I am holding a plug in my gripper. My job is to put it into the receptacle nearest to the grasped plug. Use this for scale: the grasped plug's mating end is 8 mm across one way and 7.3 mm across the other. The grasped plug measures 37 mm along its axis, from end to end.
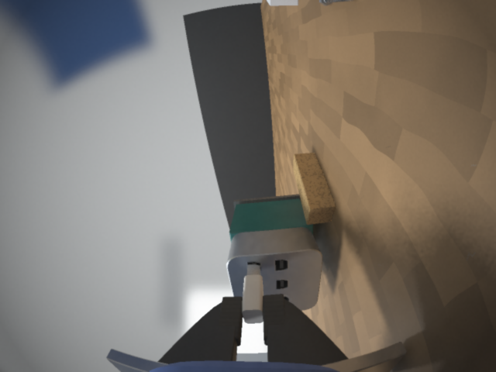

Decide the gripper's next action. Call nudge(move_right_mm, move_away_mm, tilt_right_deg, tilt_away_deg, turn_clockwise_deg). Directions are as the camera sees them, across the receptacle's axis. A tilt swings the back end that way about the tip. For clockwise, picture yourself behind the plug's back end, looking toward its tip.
nudge(0.0, -0.1, 0, 0, 0)
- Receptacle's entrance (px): (254, 267)
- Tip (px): (254, 269)
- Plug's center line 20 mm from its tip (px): (253, 292)
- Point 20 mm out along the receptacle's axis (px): (253, 289)
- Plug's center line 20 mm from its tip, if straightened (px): (253, 292)
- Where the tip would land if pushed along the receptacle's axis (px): (254, 267)
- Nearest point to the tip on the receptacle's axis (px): (254, 269)
